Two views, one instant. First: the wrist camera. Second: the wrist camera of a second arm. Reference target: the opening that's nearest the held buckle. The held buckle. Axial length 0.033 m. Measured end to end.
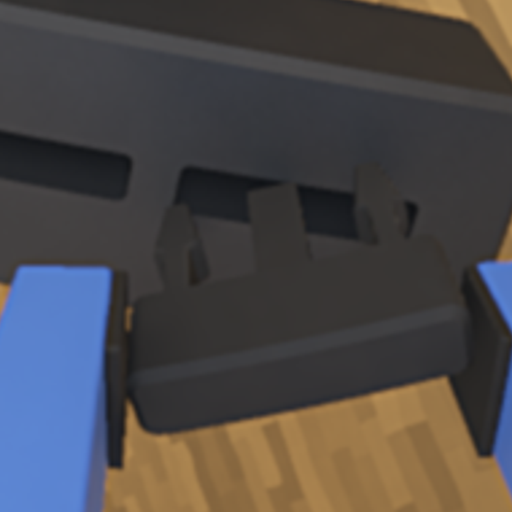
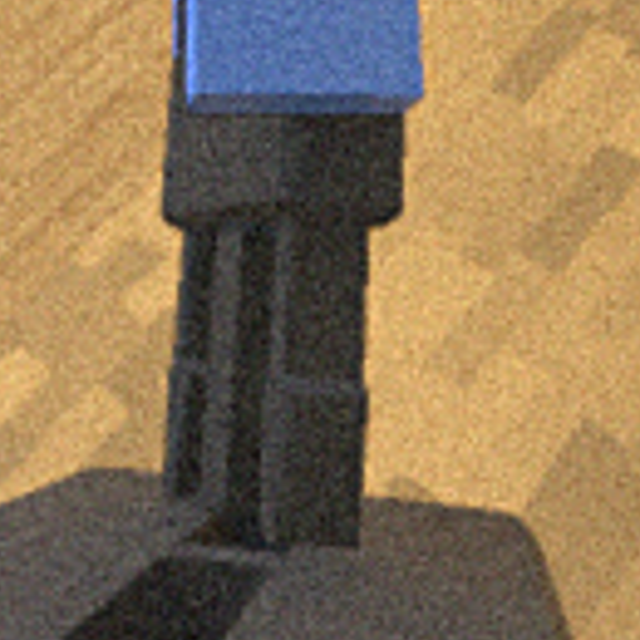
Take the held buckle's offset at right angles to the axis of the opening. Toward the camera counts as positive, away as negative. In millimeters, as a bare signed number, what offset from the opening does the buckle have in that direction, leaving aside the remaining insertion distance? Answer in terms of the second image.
2.8
